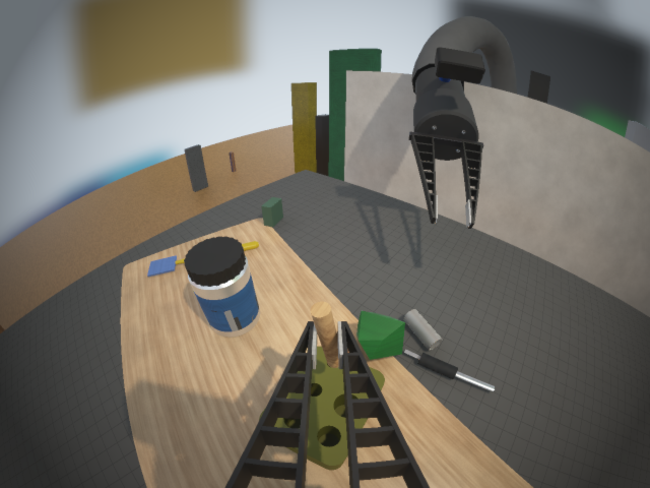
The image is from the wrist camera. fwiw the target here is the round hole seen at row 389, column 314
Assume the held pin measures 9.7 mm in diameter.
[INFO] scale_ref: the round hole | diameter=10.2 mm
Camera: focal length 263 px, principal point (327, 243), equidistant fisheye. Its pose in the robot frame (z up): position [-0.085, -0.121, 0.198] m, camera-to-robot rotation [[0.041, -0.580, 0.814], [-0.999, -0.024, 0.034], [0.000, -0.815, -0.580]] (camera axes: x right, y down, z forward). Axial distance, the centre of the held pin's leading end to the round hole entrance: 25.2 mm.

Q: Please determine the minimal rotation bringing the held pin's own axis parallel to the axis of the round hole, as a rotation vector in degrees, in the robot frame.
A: [9, 0, 0]
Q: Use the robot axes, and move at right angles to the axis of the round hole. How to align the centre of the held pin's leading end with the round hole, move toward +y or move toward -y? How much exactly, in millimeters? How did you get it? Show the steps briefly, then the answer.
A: Move to the right ≈ -13.3 mm, along [0.07, -1.00, 0.00]
Move further from the camera ≈ -8.3 mm, along [1.00, 0.07, 0.00]
y: -13.3 × -1.0 + -8.3 × 0.07 = 12.7 mm
Final answer: 12.7 mm +y
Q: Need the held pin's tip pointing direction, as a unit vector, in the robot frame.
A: [0.00, -0.16, -0.99]
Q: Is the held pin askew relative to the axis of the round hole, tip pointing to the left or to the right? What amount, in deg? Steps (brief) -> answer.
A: Tip at (335, 361)
30 mm back along its center line: (327, 333)
If it were straight, that would be at (336, 332)
The difference has a component of 9.3 px to the left
At about 1.96 px/mm, that's 9.3 / 1.96 = 4.7 mm
Its rear end leans asin(4.7 / 30) = 9° that way, so its tip points to the right
Final answer: 9 degrees right
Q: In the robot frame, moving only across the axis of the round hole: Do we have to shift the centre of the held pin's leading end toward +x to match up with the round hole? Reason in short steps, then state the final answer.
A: Move to the right ≈ -13.3 mm, along [0.07, -1.00, 0.00]
Move further from the camera ≈ -8.3 mm, along [1.00, 0.07, 0.00]
x: -13.3 × 0.07 + -8.3 × 1.0 = -9.2 mm
Final answer: No
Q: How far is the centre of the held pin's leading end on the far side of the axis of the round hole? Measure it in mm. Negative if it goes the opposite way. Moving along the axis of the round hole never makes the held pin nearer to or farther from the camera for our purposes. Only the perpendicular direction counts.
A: 8.3
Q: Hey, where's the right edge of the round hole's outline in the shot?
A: (322, 389)
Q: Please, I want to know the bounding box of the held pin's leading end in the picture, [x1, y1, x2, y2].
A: [327, 354, 343, 368]
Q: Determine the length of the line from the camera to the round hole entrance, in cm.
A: 18.1 cm
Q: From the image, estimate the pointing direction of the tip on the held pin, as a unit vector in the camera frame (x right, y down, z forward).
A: [0.16, 0.81, 0.57]
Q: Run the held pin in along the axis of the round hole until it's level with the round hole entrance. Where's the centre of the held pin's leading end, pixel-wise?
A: (334, 378)
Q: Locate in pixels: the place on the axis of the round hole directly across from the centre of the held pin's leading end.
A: (312, 373)
